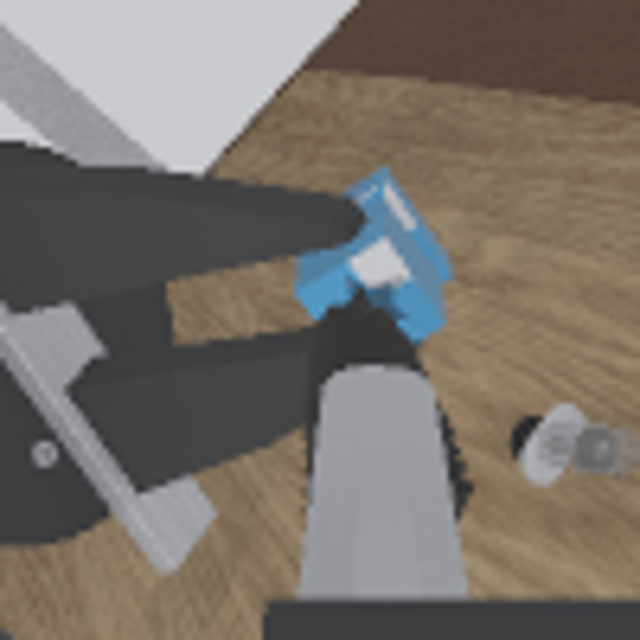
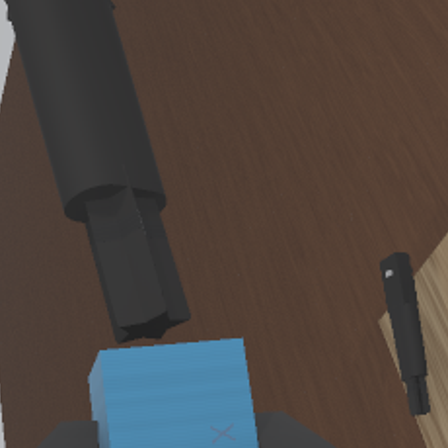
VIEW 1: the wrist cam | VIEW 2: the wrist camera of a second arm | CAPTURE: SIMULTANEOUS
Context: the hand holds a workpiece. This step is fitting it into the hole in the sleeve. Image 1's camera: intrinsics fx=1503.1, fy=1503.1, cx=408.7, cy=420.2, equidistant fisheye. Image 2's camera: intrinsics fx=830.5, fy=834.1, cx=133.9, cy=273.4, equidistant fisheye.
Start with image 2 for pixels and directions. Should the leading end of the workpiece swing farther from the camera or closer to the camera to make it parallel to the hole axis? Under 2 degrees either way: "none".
Farther

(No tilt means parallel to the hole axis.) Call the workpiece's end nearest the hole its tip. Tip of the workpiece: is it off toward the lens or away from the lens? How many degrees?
Toward the lens, 6°

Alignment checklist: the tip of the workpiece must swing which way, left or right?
left

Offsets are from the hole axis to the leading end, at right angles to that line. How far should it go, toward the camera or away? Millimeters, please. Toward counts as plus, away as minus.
-2 mm

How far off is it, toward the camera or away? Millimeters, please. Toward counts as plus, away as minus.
+2 mm

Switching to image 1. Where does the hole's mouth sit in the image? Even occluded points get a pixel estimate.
[371, 309]

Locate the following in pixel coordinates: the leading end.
[357, 318]

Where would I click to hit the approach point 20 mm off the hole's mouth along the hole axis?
[372, 369]

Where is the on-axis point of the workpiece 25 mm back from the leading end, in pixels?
[365, 365]

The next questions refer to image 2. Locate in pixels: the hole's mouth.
[161, 359]

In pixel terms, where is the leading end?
[151, 328]

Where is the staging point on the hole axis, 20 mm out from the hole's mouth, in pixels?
[141, 203]

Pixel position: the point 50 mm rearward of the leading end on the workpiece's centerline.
[62, 15]

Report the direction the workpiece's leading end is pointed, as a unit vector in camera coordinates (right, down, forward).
[0.25, 0.88, -0.40]

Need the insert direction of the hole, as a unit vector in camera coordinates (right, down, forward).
[0.11, 0.95, -0.30]

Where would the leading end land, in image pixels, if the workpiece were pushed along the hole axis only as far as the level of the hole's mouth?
[154, 357]

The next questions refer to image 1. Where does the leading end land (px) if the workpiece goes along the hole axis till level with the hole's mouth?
[357, 309]

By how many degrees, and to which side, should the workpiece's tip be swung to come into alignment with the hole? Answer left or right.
2 degrees, right

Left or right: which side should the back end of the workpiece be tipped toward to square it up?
Left
